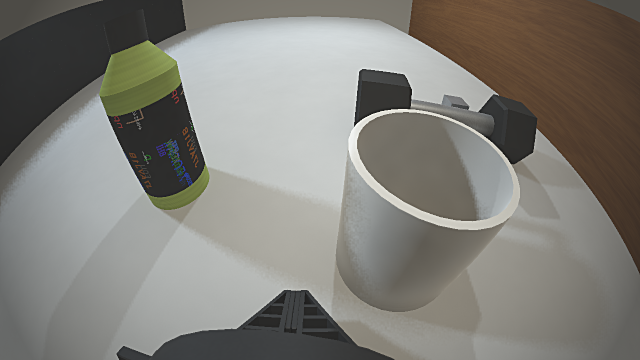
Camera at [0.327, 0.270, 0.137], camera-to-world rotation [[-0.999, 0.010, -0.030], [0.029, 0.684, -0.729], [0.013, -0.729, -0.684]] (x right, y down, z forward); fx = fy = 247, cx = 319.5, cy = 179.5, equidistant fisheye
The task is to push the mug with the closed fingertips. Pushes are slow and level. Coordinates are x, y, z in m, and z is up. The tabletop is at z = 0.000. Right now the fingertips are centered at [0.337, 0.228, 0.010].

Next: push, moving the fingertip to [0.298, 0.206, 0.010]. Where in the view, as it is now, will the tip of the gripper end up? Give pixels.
[365, 265]

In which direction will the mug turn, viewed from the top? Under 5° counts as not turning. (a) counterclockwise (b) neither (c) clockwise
b
